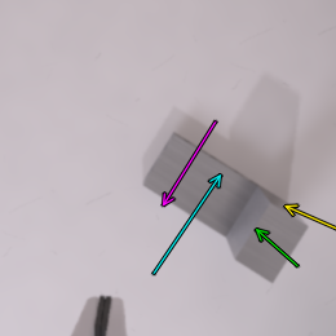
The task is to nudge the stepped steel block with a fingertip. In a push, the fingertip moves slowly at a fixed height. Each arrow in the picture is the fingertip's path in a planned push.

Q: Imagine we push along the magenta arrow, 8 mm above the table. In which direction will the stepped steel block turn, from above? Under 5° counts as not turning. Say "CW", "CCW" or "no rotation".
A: CCW

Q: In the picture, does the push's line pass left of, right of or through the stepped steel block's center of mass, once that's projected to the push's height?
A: Left of it

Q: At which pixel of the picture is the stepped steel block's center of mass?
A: (238, 211)

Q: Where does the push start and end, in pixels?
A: From (215, 121) to (163, 204)
